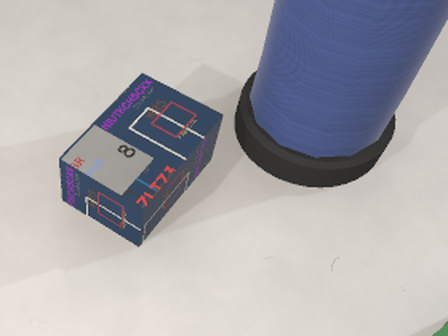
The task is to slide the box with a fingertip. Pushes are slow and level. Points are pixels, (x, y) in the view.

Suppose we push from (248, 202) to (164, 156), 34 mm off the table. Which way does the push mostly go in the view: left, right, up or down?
left

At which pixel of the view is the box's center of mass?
(140, 158)

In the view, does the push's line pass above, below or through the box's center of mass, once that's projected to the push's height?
Through it

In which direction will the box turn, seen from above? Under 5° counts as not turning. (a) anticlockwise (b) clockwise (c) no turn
c
